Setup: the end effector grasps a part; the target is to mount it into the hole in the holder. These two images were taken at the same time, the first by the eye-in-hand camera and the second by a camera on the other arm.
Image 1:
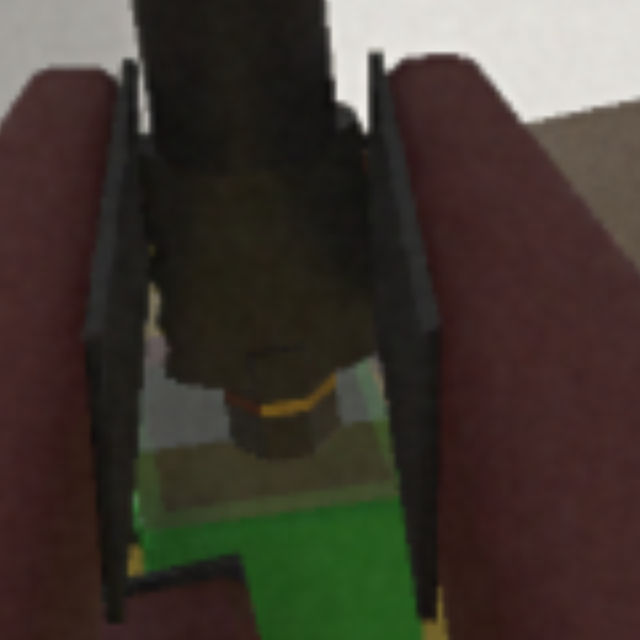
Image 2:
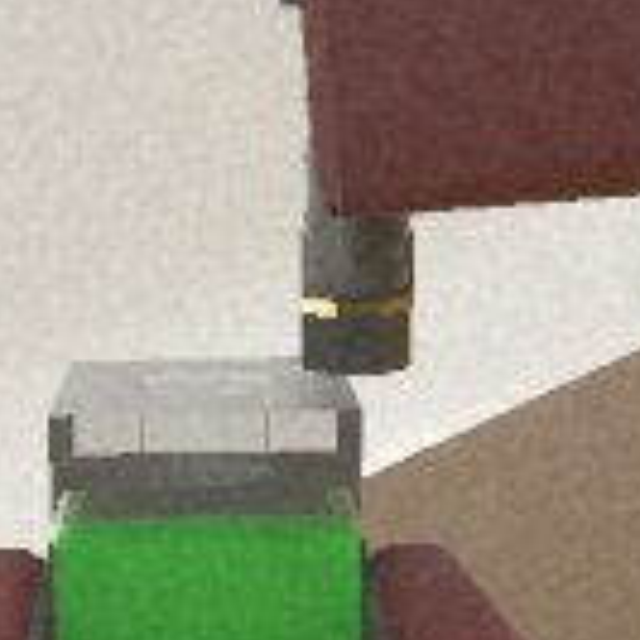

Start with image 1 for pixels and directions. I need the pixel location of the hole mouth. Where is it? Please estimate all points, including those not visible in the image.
[252, 344]
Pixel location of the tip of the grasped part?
[283, 424]
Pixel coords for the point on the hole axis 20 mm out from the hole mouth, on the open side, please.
[236, 122]
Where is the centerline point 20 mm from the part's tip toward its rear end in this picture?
[253, 191]
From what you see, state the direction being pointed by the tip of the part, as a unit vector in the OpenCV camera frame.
[0.15, 0.87, 0.47]
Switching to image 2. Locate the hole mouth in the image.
[203, 383]
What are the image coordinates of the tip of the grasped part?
[354, 364]
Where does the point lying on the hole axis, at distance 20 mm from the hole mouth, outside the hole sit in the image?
[200, 99]
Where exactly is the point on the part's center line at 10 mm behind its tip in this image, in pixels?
[356, 225]
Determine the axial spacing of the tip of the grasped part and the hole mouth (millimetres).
1.1
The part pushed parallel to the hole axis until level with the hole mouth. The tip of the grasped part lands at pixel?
[354, 379]
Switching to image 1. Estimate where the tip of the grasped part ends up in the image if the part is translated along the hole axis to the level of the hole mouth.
[284, 436]
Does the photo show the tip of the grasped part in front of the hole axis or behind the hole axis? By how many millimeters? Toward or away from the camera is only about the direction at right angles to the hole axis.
10.8 mm in front
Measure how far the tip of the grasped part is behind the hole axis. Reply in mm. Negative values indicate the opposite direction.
-10.8
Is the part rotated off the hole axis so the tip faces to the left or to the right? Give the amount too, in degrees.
2.8° right
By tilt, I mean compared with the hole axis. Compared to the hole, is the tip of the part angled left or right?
Right.
